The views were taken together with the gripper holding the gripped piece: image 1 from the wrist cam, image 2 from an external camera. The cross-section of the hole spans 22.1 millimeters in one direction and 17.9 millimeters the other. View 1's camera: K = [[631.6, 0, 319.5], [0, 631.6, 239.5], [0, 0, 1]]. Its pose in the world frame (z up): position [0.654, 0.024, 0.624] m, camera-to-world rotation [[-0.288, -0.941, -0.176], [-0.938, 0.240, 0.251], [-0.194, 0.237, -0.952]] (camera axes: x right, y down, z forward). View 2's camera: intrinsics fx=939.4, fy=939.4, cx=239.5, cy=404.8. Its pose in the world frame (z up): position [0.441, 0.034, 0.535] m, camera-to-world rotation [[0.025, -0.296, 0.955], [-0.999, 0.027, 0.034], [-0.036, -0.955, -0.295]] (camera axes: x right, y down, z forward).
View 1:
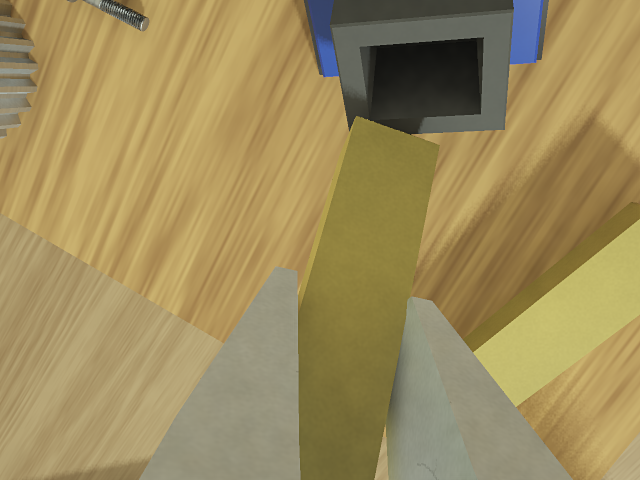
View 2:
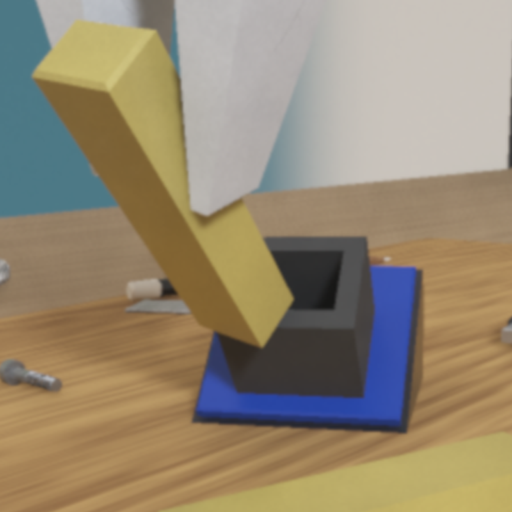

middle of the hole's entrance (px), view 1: [422, 81]
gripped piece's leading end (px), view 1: [388, 147]
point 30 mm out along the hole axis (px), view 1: [419, 201]
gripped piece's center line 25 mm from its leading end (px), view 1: [363, 248]
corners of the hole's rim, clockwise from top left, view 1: [359, 46], [483, 37], [481, 114], [370, 120]
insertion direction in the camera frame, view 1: [0.11, -0.80, 0.60]
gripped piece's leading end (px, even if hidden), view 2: [247, 314]
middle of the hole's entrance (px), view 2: [291, 279]
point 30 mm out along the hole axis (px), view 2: [270, 181]
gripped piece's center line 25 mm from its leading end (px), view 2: [205, 243]
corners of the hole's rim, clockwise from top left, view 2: [251, 250], [343, 250], [334, 310], [238, 308]
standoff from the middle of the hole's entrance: 3.5 mm
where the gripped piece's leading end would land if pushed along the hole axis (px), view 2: [250, 324]
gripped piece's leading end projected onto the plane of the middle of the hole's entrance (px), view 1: [389, 135]
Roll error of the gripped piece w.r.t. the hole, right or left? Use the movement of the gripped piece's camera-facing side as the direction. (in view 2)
left
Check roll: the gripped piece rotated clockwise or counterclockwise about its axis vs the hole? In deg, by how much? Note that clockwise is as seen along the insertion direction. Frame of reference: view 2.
clockwise, 24°
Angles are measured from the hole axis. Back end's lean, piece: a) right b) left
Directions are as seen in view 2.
b
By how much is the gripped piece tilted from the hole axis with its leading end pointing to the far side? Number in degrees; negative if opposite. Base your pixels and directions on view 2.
1
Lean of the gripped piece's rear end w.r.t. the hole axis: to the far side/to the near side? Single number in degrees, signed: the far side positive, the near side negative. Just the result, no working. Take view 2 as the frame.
-1
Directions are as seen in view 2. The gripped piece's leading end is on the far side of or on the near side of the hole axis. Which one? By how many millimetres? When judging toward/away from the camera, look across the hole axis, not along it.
near side, 10.1 mm
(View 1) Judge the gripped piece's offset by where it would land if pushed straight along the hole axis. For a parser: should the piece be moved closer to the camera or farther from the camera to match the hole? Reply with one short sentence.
It should be moved closer to the camera.
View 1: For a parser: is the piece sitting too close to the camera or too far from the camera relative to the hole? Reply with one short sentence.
It is too far from the camera.
